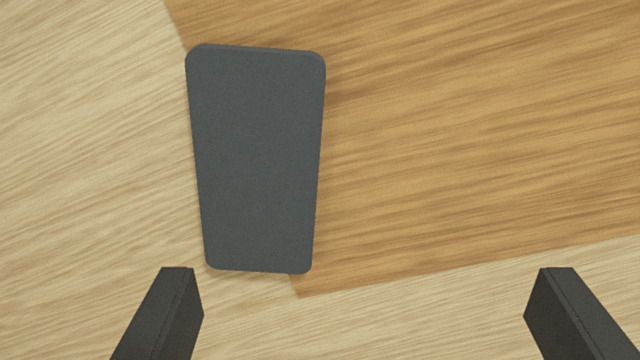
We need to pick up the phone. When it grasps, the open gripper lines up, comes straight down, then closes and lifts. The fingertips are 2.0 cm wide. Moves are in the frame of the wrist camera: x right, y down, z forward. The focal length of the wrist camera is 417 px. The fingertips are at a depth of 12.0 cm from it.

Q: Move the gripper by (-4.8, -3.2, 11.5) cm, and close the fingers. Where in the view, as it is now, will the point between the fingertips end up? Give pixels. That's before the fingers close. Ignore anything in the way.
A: (257, 179)

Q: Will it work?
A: No.

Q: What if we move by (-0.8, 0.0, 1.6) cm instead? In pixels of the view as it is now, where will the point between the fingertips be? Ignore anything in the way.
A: (333, 279)

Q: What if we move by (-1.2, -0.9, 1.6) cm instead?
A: (320, 252)

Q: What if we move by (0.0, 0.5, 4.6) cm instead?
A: (351, 274)

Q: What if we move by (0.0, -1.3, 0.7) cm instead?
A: (361, 244)
